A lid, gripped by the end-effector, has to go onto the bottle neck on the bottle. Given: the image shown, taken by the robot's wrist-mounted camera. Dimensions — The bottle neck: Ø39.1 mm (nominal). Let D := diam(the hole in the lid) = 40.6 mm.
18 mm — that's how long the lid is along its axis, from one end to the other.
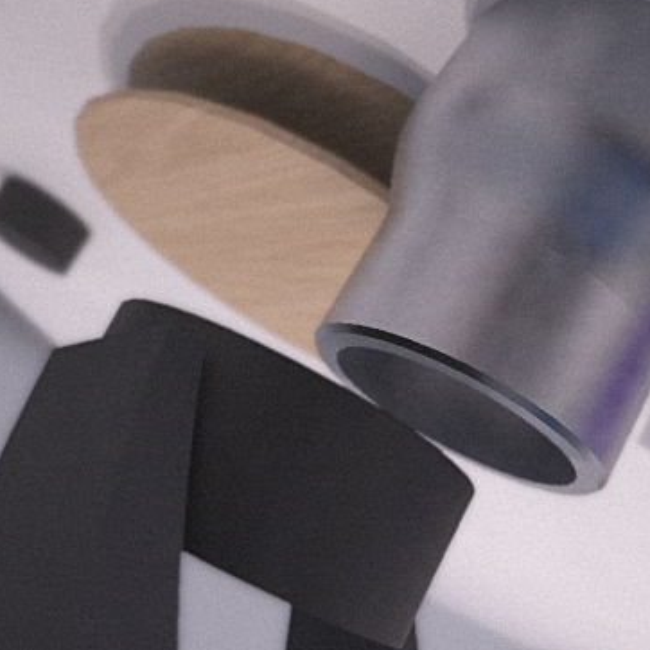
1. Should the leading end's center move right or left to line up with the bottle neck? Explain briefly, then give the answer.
Leading end at [296, 401], bottle neck at [454, 420]
Gap along the axis ≈ 8.5 mm
Pushed straight on, it lands at [334, 334]
Its miss has a component of 146.3 px left
Scale that way ≈ 8.77 px/mm
Offset = 146.3 / 8.77 = 16.7 mm
Final answer: Right
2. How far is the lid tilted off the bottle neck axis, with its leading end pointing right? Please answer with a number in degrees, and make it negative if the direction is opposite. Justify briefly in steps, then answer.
Leading end at [296, 401]
10 mm back along its center line: [252, 485]
If it were straight, that would be at [250, 484]
The difference has a component of 2.0 px right
At about 9.34 px/mm, that's 2.0 / 9.34 = 0.2 mm
Its rear end leans asin(0.2 / 10) = 1° that way, so its leading end points left
Final answer: -1
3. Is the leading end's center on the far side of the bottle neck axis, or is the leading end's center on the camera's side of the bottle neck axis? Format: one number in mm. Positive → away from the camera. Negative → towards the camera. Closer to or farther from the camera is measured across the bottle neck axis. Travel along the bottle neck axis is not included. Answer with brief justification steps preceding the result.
Leading end at [296, 401], bottle neck at [454, 420]
Gap along the axis ≈ 8.5 mm
Pushed straight on, it lands at [334, 334]
Its miss has a component of 17.0 px towards the camera
Scale that way ≈ 2.2 px/mm
Offset = 17.0 / 2.2 = 7.7 mm
Final answer: -7.7
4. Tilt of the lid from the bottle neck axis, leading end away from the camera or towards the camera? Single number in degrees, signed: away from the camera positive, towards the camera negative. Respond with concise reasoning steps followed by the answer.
If it were straight, the lid would be seen about 80° from end-on
It's seen about 82° from end-on
Its rear end leans 82 - 80 = 2° away from the camera, so its leading end points towards the camera
Final answer: -2
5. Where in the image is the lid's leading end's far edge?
[296, 429]
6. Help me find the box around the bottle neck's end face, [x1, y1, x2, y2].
[317, 333, 597, 496]
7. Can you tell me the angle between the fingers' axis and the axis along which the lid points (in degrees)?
26°
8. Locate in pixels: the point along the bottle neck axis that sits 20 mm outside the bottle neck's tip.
[375, 571]
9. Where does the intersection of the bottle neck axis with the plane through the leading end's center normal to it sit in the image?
[420, 483]
